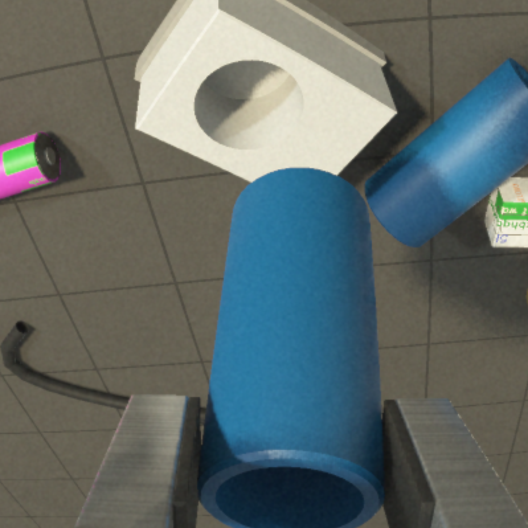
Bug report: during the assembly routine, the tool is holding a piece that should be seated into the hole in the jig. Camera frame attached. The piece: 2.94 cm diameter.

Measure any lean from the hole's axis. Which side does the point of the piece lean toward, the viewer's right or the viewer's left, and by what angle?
The viewer's right, 6.6°
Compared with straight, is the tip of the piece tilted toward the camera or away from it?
The tip is tilted 3.5° away from the camera.
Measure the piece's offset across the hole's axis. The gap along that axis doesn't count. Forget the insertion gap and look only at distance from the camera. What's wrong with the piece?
Too close to the camera.
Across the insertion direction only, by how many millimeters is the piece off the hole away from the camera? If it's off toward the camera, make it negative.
-3.6 mm
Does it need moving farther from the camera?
Yes.
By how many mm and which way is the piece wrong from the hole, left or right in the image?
9.0 mm right
